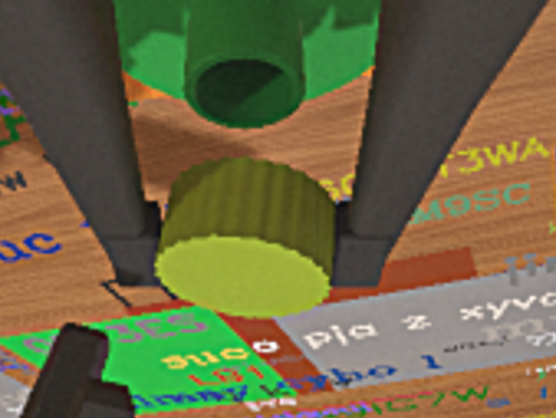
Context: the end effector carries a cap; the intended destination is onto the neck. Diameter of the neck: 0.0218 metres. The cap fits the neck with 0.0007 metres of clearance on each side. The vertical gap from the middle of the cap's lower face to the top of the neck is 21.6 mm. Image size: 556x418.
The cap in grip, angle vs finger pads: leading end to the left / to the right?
right
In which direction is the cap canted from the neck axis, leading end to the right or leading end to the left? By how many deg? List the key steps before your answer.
Leading end at (252, 206)
10 mm back along its center line: (244, 259)
If it were straight, that would be at (252, 259)
The difference has a component of 7.7 px to the left
At about 6.34 px/mm, that's 7.7 / 6.34 = 1.2 mm
Its tail end leans asin(1.2 / 10) = 7° that way, so its leading end points to the right
=> right, 7°
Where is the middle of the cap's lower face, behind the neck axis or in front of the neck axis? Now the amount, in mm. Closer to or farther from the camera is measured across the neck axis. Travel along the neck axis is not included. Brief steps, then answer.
Leading end at (252, 206), neck at (244, 92)
Gap along the axis ≈ 21.6 mm
Pushed straight on, it lands at (252, 104)
Its miss has a component of 11.9 px away from the viewer
Scale that way ≈ 3.62 px/mm
Offset = 11.9 / 3.62 = 3.3 mm
=> behind, 3.3 mm
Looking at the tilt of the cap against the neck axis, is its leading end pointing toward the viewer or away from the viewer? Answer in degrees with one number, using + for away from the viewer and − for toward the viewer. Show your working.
If it were straight, the cap would be seen about 57° from end-on
It's seen about 58° from end-on
Its tail end leans 58 - 57 = 1° away from the viewer, so its leading end points toward the viewer
=> -1
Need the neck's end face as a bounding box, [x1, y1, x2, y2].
[185, 52, 303, 129]
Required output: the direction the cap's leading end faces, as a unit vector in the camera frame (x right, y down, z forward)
[0.12, -0.87, 0.49]
